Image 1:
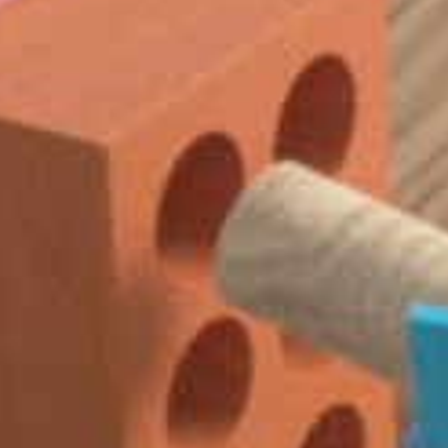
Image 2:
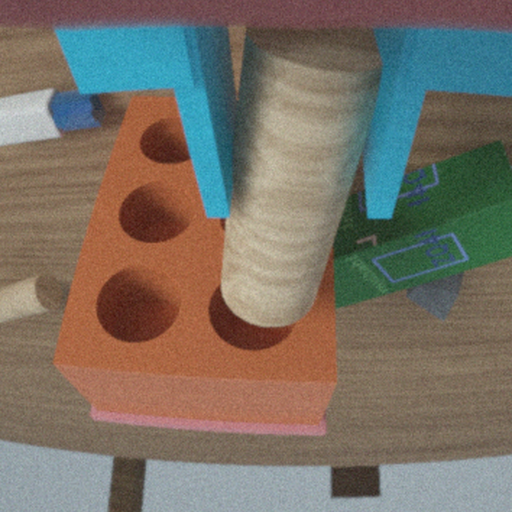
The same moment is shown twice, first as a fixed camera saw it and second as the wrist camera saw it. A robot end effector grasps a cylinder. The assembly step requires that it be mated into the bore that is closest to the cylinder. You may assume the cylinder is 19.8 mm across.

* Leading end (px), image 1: [263, 235]
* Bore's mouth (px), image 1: [201, 208]
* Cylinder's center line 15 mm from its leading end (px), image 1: [358, 279]
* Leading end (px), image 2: [268, 286]
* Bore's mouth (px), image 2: [253, 309]
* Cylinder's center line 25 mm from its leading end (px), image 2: [285, 199]
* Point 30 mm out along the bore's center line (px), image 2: [252, 231]
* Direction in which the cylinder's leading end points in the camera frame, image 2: [-0.17, 0.65, 0.74]
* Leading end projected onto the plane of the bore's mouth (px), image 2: [267, 312]
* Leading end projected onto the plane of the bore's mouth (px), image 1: [186, 214]
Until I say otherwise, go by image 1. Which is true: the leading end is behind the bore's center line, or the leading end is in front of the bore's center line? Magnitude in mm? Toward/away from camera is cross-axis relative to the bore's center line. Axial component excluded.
In front, 3.2 mm
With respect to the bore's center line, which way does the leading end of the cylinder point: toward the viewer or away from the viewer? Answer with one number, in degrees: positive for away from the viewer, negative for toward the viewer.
1
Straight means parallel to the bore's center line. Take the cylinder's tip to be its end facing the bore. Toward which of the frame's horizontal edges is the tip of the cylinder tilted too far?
Toward the top edge
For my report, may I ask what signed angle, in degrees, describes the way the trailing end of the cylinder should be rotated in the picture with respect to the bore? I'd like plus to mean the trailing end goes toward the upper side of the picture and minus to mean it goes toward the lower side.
+8°
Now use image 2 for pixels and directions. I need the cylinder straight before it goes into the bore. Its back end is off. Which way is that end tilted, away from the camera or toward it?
Away from the camera.
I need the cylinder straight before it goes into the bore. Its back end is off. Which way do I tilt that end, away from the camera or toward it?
Toward the camera.
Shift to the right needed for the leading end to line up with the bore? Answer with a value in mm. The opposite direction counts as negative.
-3.3
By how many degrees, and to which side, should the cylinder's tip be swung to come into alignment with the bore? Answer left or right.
5 degrees, right
